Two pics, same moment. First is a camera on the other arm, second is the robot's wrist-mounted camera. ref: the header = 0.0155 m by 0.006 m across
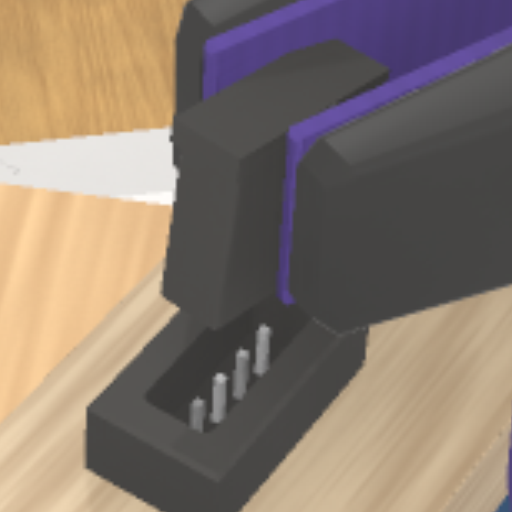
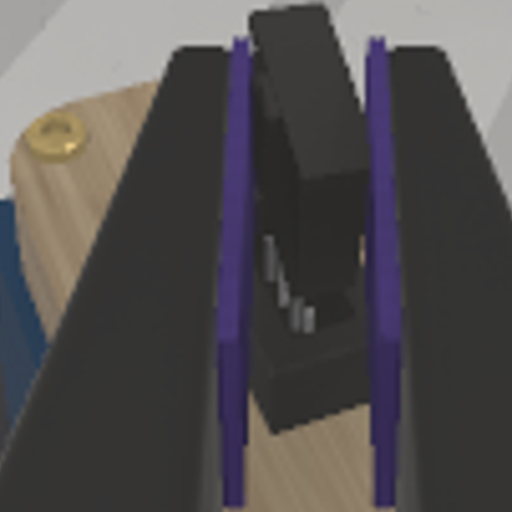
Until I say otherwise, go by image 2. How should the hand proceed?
Swing the held connector's back end 3° left and 8° away from the camera, pivoting on its leading end. Twist it 8° counterclockwise, as seen from its back end. Move the held connector 0.9 mm left and 2.0 mm away from the camera. Then slide it straight in.

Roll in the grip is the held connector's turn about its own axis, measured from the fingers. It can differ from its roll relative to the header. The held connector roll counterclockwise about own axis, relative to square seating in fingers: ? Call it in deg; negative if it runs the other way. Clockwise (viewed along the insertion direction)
14

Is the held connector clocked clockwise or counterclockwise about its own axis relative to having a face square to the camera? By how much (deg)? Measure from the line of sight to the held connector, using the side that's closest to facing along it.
Counterclockwise, 19°
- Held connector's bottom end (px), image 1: [252, 271]
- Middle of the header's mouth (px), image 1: [232, 352]
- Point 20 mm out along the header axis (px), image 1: [246, 162]
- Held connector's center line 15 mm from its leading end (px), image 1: [281, 107]
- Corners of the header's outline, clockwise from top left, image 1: [255, 274], [321, 307], [207, 435], [140, 398]
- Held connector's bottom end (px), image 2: [300, 219]
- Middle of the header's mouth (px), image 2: [289, 262]
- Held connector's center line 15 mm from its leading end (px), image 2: [313, 96]
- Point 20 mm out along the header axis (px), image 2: [290, 80]
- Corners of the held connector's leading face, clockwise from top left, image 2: [246, 152], [310, 142], [357, 289], [290, 301]
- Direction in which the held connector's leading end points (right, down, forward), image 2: [-0.07, 0.70, 0.71]
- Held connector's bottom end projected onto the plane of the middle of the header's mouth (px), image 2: [300, 279]
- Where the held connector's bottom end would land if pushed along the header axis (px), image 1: [247, 334]
